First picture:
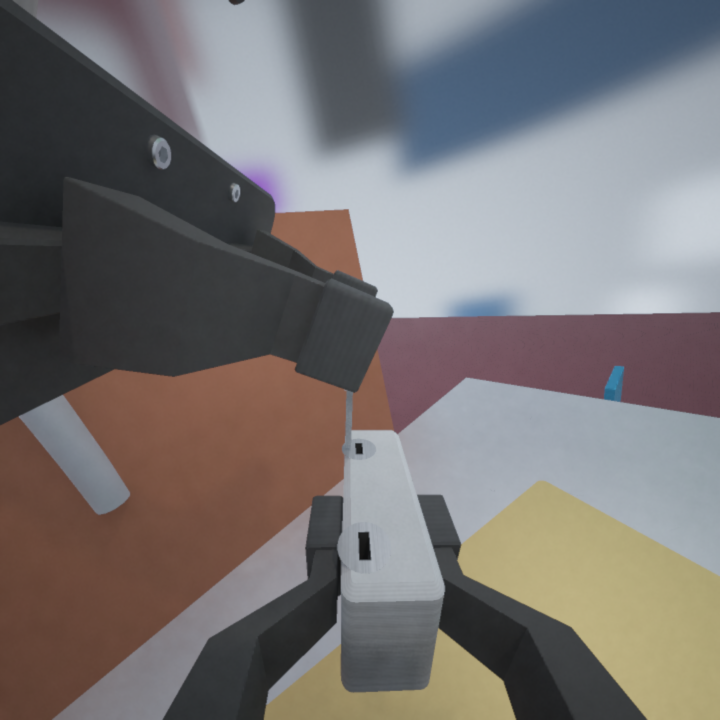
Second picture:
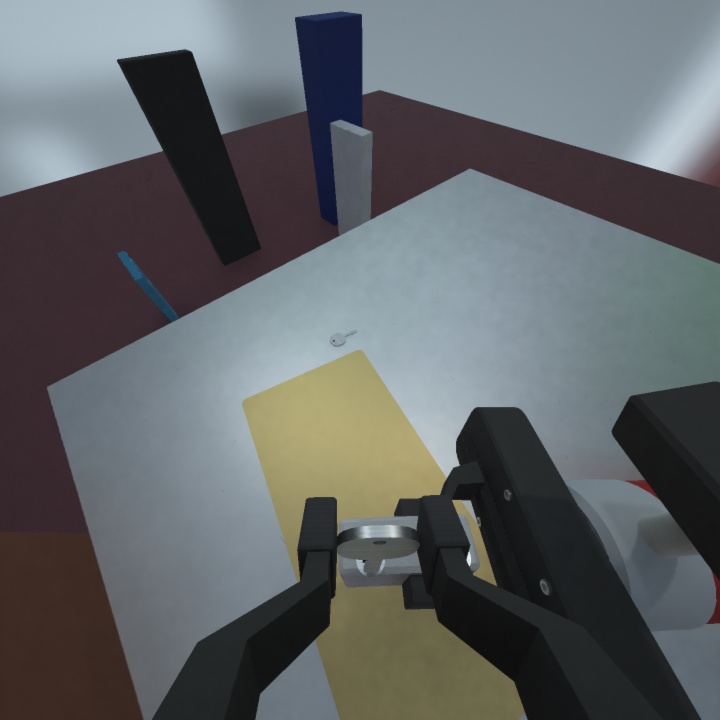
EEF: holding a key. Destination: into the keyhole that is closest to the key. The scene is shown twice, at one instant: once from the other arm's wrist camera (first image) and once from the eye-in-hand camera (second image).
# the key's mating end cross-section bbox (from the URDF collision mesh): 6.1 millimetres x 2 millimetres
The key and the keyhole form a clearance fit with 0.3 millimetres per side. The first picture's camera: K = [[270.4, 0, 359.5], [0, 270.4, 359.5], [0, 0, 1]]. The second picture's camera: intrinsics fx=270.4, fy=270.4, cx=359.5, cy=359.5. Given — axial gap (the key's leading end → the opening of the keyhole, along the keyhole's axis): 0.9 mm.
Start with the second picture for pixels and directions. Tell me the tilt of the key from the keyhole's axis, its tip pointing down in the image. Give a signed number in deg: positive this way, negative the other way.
0.8
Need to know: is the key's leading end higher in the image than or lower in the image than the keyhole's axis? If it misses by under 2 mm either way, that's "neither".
Lower
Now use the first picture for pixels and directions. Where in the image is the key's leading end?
(348, 446)
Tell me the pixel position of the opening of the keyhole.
(359, 448)
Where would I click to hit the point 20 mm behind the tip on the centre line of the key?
(349, 395)
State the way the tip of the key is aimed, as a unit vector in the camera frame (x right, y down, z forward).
[-0.04, 0.93, 0.36]
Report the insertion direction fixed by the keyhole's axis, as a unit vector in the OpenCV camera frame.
[-0.02, 0.95, 0.30]
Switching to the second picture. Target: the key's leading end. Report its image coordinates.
(370, 569)
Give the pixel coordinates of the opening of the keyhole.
(370, 558)
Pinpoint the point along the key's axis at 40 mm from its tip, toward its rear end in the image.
(378, 541)
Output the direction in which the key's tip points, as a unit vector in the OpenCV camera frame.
[-0.03, 0.74, 0.67]
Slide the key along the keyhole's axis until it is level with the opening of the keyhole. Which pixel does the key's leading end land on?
(370, 570)
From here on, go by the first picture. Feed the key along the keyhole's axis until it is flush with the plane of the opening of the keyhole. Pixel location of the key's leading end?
(348, 448)
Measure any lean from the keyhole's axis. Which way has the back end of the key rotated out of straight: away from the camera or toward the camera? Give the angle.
Toward the camera, 4.0°
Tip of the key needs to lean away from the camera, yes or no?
No
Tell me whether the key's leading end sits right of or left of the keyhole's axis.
Left
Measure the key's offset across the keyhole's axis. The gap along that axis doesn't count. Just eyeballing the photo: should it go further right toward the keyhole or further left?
It should go further right.
